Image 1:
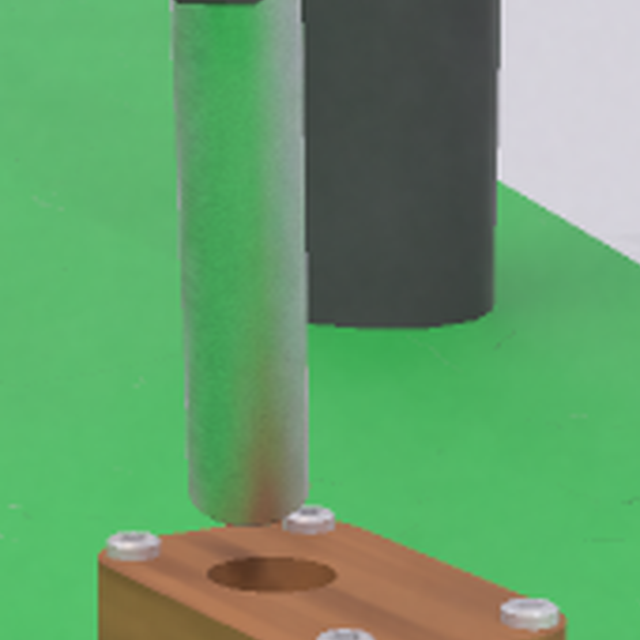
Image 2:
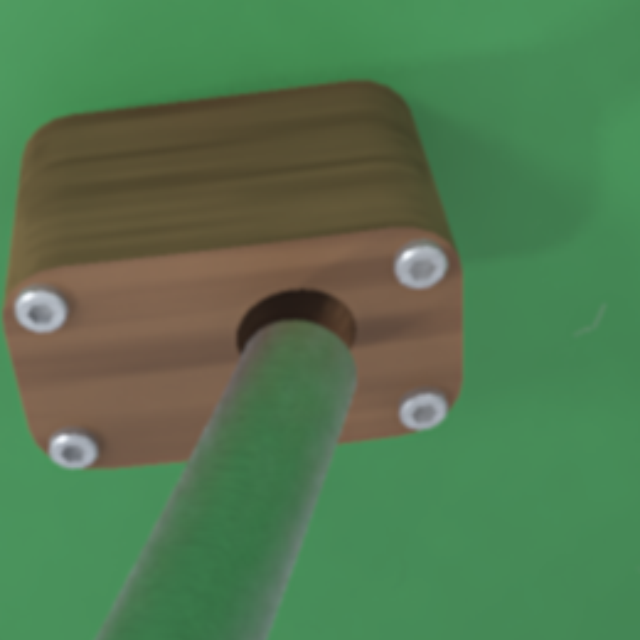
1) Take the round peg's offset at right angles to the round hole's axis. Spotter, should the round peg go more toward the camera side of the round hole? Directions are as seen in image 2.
No
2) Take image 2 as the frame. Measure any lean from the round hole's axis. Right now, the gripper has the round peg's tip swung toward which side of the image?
Right
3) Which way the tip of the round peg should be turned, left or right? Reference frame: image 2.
It should be turned to the left.
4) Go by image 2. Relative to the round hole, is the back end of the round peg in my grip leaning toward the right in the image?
No
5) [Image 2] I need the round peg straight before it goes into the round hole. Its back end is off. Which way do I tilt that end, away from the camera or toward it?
Away from the camera.
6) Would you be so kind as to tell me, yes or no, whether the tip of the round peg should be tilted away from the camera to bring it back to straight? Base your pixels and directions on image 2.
No
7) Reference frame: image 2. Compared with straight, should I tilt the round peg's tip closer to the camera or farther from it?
Closer to the camera.
